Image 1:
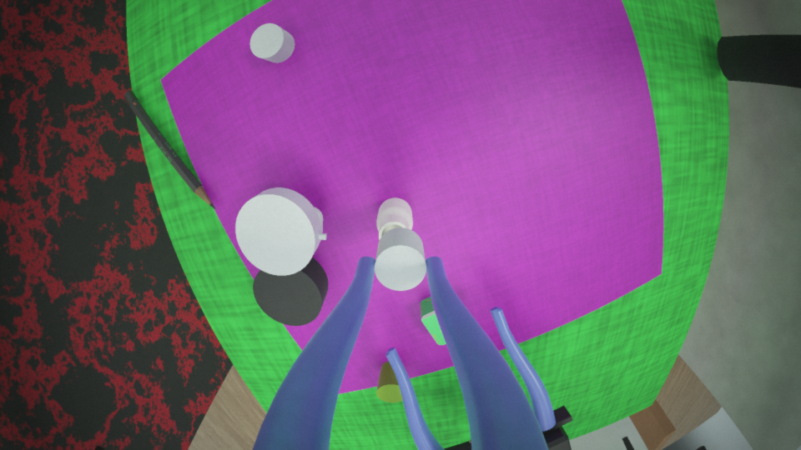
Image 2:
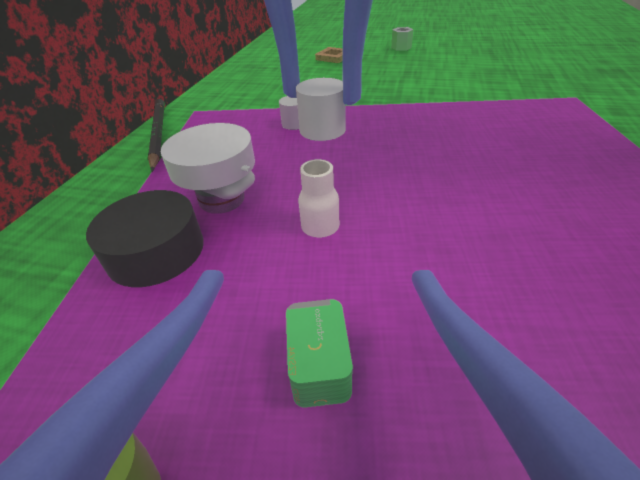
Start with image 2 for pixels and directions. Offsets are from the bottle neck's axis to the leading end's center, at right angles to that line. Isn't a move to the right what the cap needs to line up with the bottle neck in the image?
No
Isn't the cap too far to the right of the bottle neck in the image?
Yes
